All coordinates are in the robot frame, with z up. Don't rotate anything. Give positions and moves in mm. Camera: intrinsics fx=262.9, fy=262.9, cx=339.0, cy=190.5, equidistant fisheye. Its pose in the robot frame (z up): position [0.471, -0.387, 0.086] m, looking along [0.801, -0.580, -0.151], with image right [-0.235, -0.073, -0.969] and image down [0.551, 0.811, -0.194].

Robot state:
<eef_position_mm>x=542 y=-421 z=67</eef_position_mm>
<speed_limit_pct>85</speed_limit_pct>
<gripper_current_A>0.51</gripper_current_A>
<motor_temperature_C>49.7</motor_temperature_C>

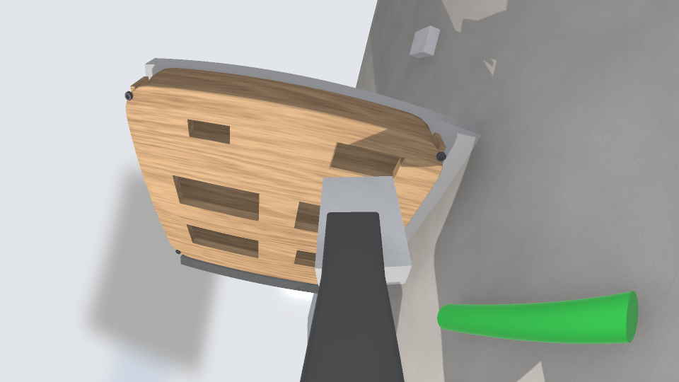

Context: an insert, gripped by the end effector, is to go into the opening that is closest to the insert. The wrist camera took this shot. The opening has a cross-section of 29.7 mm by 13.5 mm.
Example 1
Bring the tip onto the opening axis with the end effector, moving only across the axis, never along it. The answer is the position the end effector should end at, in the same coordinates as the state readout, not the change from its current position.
x=542 y=-421 z=62
